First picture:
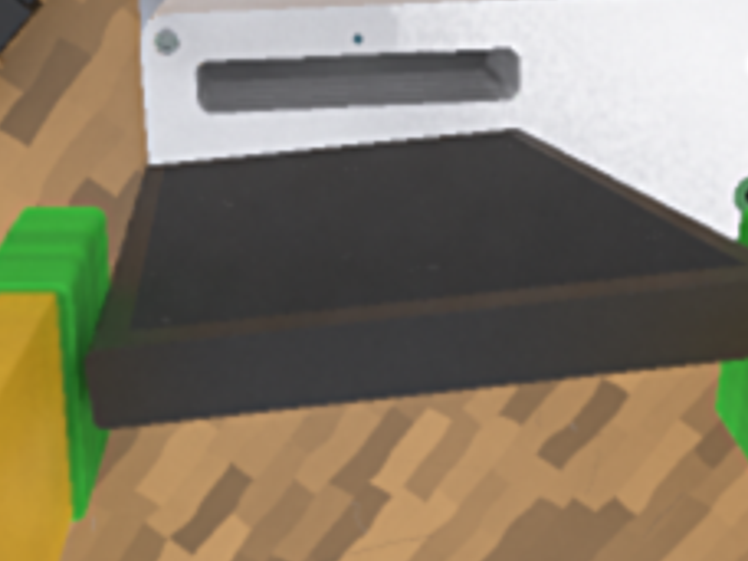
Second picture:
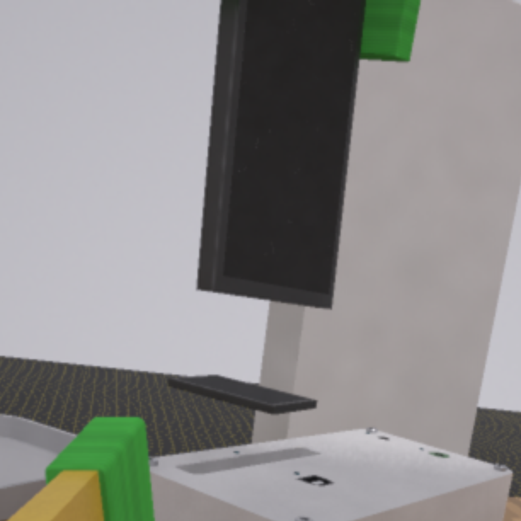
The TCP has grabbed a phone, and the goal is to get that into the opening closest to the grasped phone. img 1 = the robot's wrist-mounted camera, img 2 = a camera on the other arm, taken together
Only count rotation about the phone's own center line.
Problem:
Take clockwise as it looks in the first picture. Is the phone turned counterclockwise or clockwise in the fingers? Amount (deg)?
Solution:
counterclockwise, 5°
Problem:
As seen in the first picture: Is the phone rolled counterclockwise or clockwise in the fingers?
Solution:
counterclockwise
